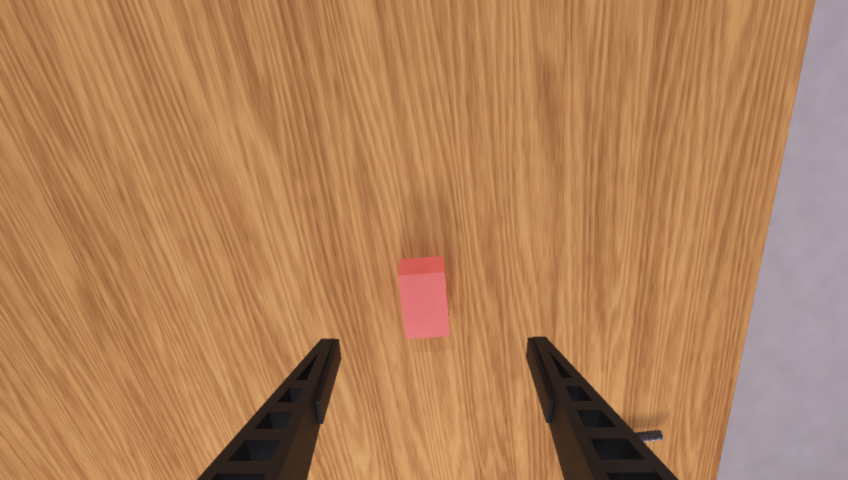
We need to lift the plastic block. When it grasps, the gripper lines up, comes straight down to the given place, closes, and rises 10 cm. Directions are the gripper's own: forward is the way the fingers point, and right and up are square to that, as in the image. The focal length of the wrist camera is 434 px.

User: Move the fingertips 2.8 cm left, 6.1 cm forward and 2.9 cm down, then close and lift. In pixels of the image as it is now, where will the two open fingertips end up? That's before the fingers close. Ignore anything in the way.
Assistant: (313, 318) and (440, 316)

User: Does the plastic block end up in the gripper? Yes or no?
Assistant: No

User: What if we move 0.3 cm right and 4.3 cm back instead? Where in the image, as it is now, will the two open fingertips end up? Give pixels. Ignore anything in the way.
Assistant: (319, 455) and (572, 455)

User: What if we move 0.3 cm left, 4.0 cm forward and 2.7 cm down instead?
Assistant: (356, 340) and (497, 339)

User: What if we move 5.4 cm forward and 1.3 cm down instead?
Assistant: (364, 297) and (501, 296)

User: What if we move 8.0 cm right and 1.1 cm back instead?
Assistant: (584, 368) and (787, 367)

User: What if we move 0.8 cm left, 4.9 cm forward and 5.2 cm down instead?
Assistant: (352, 369) and (481, 368)

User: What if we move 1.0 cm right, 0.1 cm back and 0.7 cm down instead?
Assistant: (369, 365) and (553, 364)
